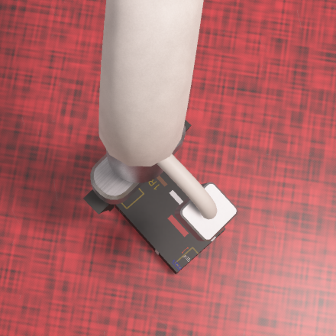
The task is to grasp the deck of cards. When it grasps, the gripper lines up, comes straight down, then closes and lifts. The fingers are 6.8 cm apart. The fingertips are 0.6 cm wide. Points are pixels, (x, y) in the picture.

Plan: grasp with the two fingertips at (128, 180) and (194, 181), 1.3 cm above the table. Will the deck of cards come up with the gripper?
No
